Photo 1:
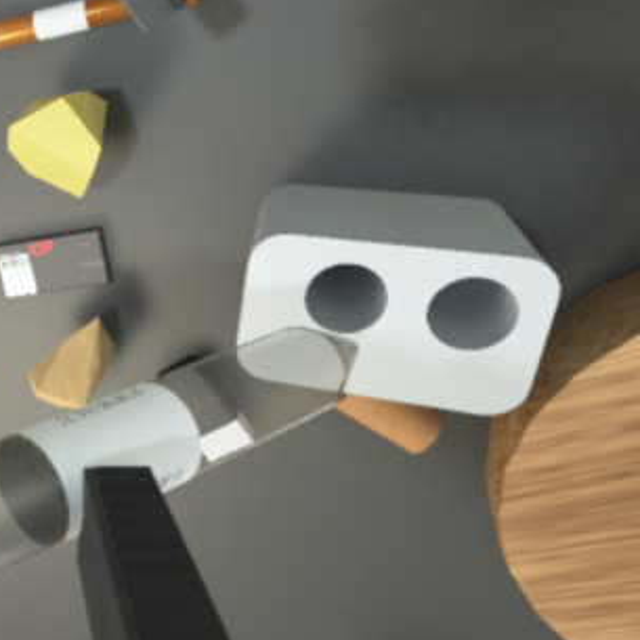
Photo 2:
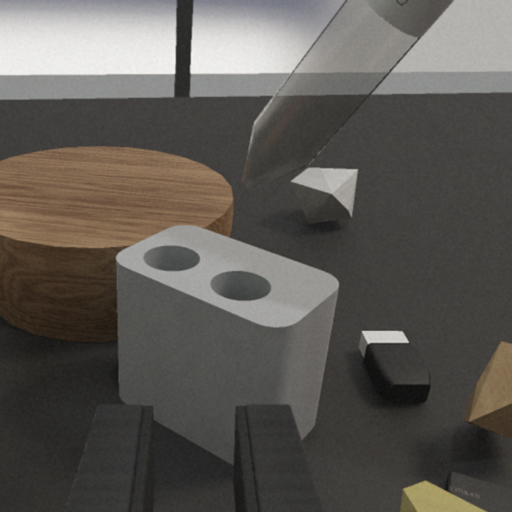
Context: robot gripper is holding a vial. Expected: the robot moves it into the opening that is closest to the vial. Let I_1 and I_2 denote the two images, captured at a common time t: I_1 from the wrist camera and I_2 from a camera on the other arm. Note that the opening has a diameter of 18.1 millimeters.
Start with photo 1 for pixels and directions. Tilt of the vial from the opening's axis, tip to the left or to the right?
right
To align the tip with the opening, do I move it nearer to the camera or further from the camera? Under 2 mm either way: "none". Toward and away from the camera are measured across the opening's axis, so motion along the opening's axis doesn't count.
none
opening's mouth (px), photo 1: (345, 298)
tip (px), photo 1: (348, 348)
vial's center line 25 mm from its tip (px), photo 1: (272, 382)
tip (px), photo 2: (249, 182)
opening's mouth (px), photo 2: (240, 285)
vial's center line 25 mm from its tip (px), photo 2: (304, 115)
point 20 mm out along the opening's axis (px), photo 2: (246, 223)
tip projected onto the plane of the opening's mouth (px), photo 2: (240, 287)
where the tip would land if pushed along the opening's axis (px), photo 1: (343, 294)
